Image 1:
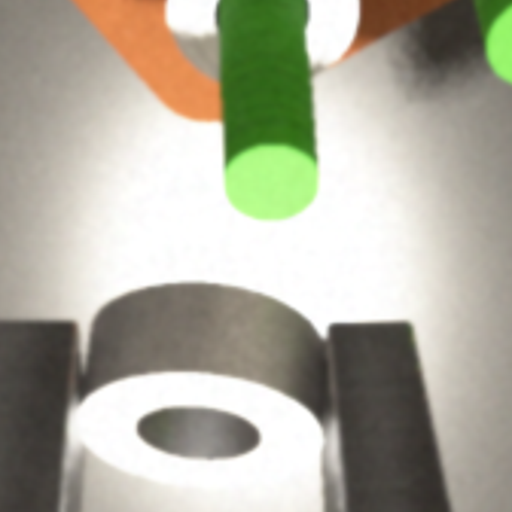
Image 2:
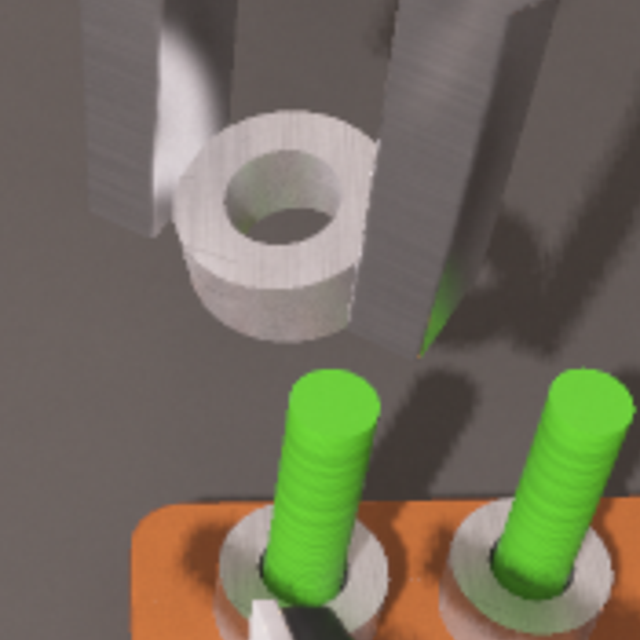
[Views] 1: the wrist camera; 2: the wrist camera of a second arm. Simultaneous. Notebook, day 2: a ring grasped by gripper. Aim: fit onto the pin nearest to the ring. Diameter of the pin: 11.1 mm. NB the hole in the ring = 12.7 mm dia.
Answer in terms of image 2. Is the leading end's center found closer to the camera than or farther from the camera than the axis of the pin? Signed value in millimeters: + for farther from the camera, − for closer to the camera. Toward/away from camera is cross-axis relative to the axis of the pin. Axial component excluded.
0.9
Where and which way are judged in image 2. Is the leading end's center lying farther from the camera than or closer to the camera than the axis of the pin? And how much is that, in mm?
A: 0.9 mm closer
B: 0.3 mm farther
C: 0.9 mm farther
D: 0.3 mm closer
C
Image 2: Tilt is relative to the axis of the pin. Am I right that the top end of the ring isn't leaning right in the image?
Yes
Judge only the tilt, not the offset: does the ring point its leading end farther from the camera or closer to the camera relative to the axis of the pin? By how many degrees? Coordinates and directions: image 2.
Farther, 13°
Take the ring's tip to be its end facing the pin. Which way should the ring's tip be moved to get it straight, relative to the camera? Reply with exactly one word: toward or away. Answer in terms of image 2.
toward
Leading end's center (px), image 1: (207, 340)
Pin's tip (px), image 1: (271, 185)
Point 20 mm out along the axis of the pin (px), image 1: (277, 309)
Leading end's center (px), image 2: (294, 253)
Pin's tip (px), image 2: (334, 402)
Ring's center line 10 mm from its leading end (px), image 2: (283, 199)
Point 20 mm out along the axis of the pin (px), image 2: (355, 284)
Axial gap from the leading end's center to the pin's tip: 22.5 mm
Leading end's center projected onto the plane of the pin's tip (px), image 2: (276, 387)
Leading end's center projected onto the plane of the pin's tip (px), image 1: (206, 199)
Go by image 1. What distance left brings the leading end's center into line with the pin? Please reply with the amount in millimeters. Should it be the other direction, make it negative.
-7.2
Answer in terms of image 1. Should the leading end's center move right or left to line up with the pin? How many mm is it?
Right, 7.2 mm
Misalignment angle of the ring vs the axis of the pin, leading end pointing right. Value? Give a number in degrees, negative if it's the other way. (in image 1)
5
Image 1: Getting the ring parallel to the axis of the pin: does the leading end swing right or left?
Left
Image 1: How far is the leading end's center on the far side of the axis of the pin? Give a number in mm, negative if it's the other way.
1.7
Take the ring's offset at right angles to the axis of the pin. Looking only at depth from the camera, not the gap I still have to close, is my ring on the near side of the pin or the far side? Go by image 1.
It's on the far side.
